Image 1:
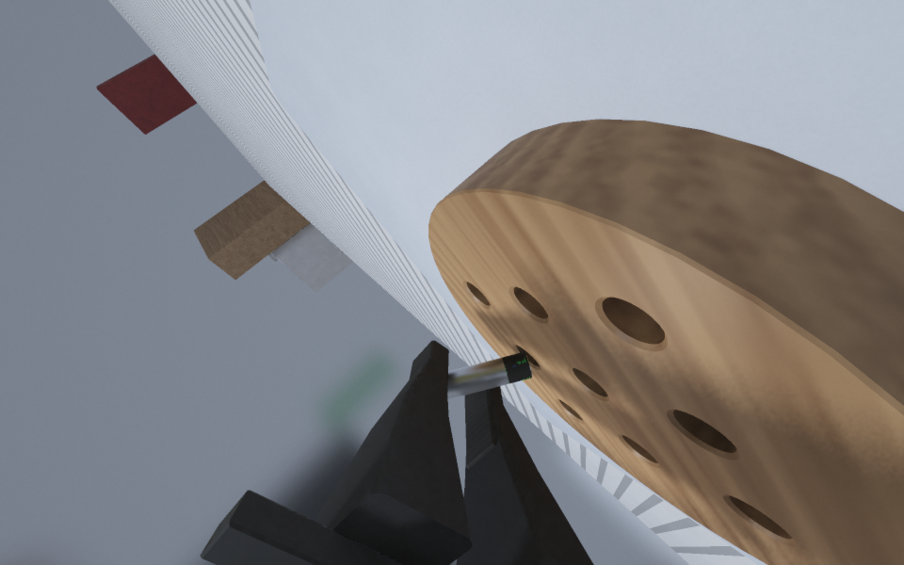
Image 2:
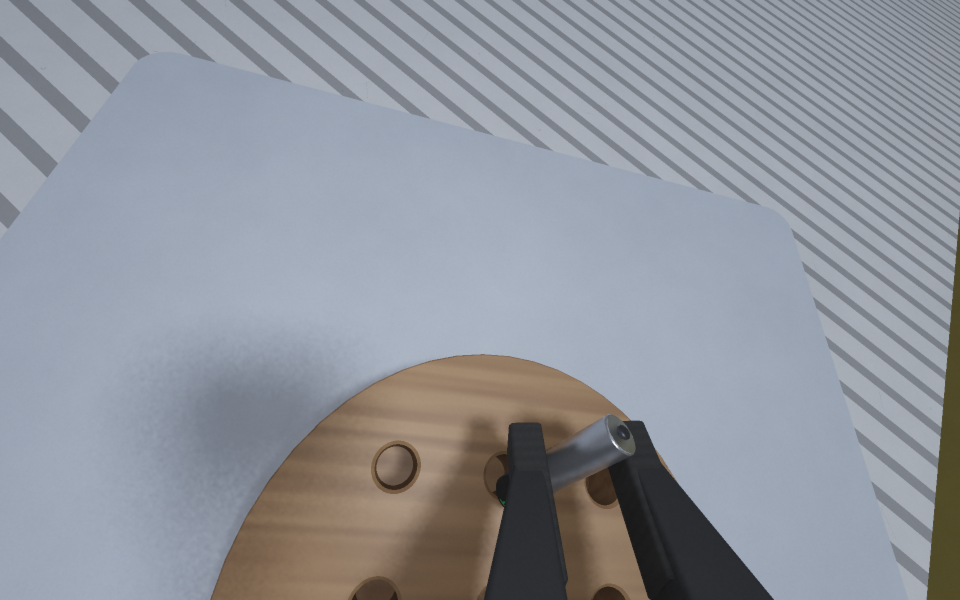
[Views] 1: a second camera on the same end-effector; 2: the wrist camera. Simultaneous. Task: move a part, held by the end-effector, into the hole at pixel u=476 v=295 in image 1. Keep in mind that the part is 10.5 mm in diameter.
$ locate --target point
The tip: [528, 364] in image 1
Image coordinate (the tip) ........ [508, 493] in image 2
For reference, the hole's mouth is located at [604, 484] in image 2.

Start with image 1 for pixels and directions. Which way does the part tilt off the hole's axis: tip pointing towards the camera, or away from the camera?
towards
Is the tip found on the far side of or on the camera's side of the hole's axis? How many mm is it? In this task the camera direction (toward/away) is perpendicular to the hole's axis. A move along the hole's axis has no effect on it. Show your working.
Image 1: tip at [528, 364], hole at [476, 295]
Image 2: tip at [508, 493], hole at [604, 484]
Let g be the gap along the axis, d the offset away from image 1's camera, and s the offset to the right in image 1
s ≈ 32.6 mm
In image 1 it looks 4.7 mm out along the axis: 0.96 g + 0.26 d - 0.03 s = 4.7
In image 2 it looks 5.6 mm across the axis (down is positive): -0.87 d + 0.5 s = 5.6
Solving: g = 2.6 mm, d = 12.3 mm
Answer: 12.3 mm to the far side
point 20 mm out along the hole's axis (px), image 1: [439, 331]
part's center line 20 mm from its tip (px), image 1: [479, 377]
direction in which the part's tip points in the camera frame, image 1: [0.96, -0.26, -0.05]
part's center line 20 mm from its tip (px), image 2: [553, 469]
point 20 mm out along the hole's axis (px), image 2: [641, 488]
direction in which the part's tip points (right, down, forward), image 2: [-0.59, 0.61, 0.53]
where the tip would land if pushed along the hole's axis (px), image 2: [505, 492]
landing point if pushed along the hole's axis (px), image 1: [532, 359]
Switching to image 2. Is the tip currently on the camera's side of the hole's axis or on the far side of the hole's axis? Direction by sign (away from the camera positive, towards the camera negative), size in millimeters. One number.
-34.0
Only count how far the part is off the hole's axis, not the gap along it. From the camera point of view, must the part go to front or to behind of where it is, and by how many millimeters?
To behind, 34.0 mm
